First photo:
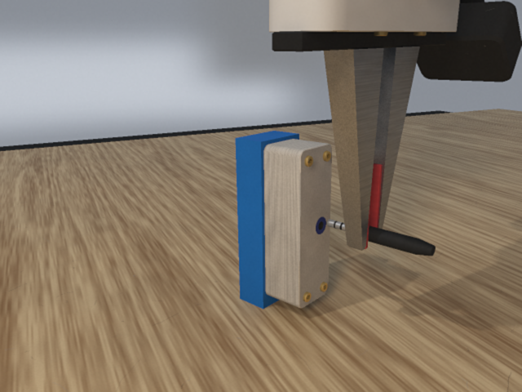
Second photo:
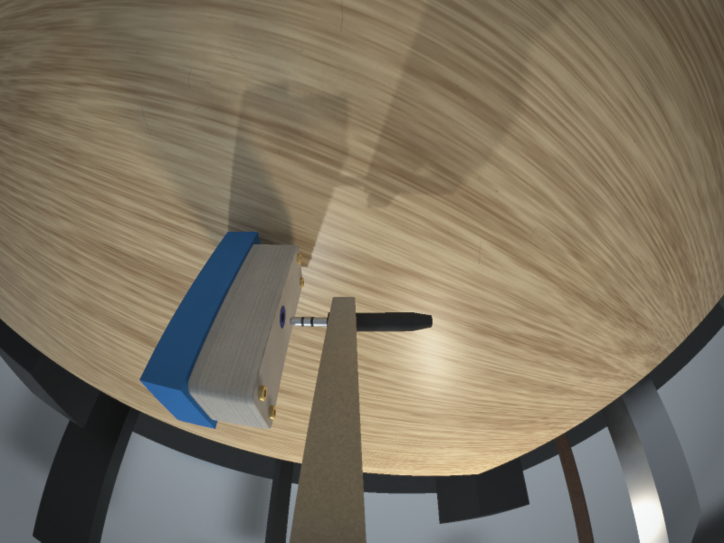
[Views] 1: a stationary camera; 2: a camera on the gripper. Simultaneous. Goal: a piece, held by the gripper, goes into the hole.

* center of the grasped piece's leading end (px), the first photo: (327, 222)
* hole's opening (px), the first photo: (320, 225)
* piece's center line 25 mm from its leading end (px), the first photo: (374, 235)
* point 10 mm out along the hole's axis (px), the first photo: (338, 230)
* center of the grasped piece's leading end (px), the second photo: (290, 321)
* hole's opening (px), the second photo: (282, 316)
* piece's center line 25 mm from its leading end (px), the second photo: (358, 322)
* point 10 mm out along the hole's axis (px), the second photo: (308, 318)
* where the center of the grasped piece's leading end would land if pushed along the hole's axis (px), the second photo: (281, 320)
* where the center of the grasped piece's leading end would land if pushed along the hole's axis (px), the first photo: (321, 220)
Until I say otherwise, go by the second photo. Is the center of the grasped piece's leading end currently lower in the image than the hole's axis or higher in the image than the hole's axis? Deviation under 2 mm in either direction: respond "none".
none
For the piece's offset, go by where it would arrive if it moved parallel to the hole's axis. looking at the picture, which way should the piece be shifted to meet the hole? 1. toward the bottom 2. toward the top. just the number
2
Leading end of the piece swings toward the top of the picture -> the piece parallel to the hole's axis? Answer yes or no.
yes
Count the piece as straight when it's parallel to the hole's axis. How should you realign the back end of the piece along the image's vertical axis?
Tilt it down
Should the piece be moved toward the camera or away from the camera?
away from the camera
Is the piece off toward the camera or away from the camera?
toward the camera
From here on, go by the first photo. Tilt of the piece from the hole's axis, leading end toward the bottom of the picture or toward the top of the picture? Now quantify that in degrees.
0°
